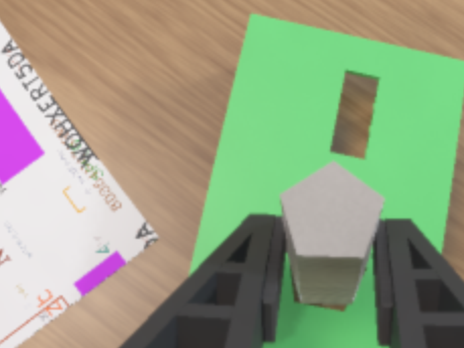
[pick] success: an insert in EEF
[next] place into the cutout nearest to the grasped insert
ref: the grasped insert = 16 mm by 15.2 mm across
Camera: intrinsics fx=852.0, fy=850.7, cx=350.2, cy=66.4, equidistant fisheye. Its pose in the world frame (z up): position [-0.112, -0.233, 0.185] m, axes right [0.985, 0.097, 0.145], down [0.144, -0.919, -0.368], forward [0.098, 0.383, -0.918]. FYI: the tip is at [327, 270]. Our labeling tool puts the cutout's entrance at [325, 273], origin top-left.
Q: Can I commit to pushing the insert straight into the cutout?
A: No. Swing the insert's back end 6° right and 4° toward the bottom of the picture, pivoting on its tip. Turn it 8° clockwise, as seen from its back end. Then slide it straight in.

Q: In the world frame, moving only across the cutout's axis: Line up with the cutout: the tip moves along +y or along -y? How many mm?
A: +y, 0.1 mm

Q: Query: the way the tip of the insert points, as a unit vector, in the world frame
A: [0.11, -0.07, -0.99]

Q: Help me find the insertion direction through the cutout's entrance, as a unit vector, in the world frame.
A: [0.00, 0.00, -1.00]
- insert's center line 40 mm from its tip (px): [331, 213]
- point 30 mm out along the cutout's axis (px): [346, 249]
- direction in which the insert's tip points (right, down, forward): [-0.04, 0.44, 0.90]

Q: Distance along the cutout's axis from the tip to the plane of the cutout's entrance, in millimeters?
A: Can't tell exactly from nearly end-on: roughly 0 to 13 mm. A side view would settle it.
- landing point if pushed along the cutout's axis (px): [324, 273]
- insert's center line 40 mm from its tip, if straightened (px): [359, 233]
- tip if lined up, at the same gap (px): [328, 269]
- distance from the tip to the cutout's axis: 0.2 mm
